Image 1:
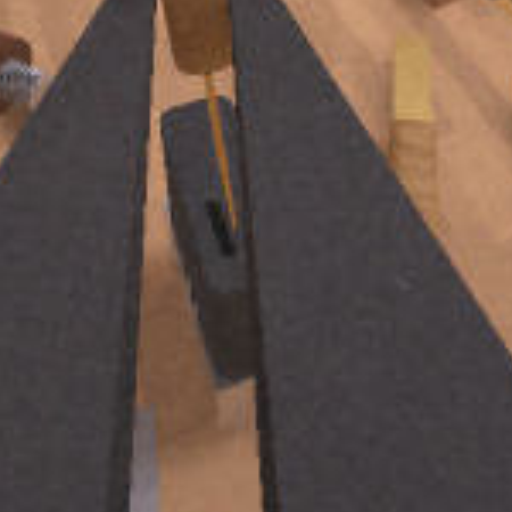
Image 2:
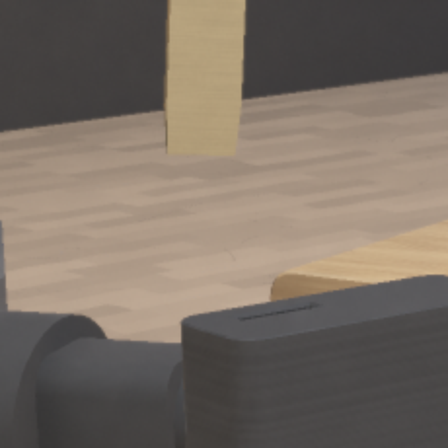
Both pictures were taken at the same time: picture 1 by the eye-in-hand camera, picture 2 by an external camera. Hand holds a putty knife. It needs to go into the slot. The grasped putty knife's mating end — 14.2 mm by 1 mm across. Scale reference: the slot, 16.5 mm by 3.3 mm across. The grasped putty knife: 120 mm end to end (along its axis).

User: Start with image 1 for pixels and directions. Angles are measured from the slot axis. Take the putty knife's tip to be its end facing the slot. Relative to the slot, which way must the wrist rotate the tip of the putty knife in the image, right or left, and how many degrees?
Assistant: Left, 4 degrees

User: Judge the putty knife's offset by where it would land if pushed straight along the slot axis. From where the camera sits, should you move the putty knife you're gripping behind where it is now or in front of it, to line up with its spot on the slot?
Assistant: Behind

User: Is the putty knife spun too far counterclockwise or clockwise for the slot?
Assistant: Clockwise

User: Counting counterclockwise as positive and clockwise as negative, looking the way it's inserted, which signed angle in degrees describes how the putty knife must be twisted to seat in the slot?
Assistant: 5°

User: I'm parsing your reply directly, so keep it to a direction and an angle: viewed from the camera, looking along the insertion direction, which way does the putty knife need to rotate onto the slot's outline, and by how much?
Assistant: counterclockwise 5°

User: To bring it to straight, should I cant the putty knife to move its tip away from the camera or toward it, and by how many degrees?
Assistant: Tip away from the camera, 6°

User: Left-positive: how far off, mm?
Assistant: -2.7 mm
